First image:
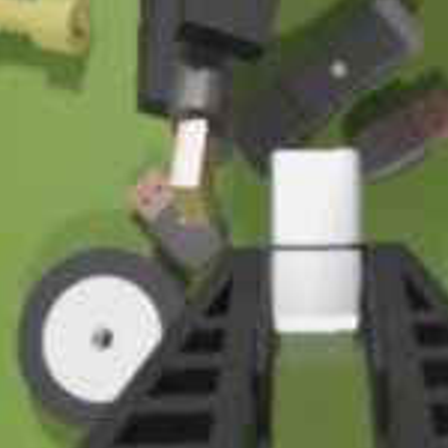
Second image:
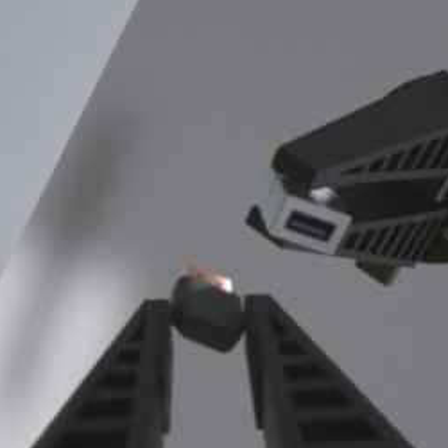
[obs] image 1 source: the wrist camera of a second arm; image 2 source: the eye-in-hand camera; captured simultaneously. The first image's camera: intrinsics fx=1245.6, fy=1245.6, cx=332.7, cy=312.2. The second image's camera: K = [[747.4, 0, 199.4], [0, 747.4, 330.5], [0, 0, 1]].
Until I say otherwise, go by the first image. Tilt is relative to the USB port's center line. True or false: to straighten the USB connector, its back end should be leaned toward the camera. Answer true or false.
true
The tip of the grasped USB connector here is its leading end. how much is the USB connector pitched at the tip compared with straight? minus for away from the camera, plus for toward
+6°
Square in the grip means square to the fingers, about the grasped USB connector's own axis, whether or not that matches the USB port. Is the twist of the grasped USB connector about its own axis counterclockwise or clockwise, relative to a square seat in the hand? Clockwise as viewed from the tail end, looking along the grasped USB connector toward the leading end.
Clockwise
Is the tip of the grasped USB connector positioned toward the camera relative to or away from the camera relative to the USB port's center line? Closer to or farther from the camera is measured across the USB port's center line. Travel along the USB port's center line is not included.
Away
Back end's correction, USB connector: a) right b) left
b
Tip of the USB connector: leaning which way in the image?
Left
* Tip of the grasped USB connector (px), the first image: (189, 206)
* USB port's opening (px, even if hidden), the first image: (317, 179)
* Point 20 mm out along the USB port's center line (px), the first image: (316, 49)
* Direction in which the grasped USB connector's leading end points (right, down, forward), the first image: [-0.08, 0.90, -0.42]
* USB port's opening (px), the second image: (310, 226)
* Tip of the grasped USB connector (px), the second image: (205, 279)
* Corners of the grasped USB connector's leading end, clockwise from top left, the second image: (187, 262), (230, 280), (223, 295), (180, 277)
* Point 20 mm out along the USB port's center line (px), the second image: (328, 263)
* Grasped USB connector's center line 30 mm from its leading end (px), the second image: (208, 330)
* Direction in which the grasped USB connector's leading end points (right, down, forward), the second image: [-0.01, -0.44, 0.90]
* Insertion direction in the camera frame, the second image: [-0.09, -0.55, 0.83]
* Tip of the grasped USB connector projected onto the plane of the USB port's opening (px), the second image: (203, 268)
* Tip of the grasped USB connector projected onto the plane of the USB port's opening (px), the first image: (188, 239)
